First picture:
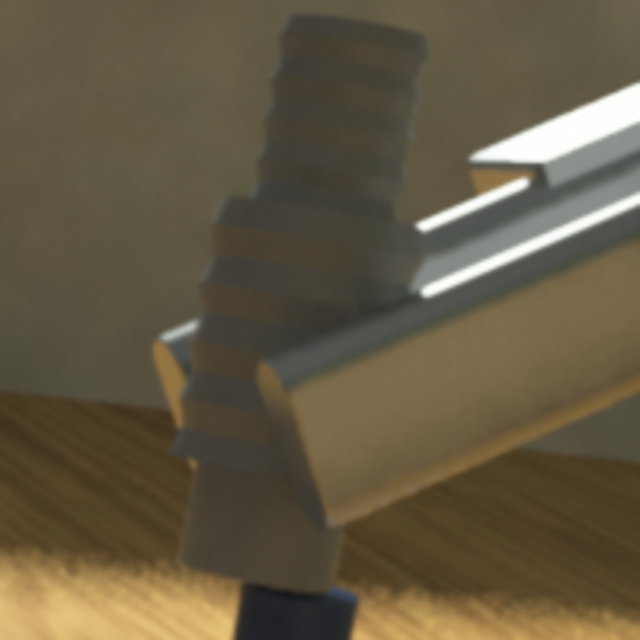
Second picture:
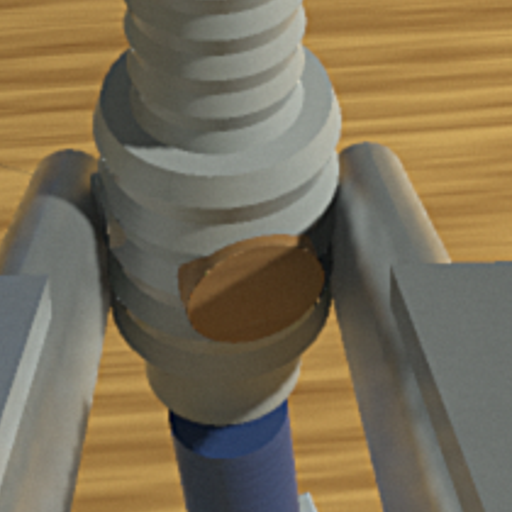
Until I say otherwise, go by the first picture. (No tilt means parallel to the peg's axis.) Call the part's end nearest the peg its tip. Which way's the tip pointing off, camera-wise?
Toward the camera.
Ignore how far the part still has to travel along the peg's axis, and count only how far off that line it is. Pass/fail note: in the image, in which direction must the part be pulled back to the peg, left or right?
Right
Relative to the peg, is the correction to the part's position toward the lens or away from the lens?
Away from the lens
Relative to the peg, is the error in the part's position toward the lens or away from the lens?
Toward the lens
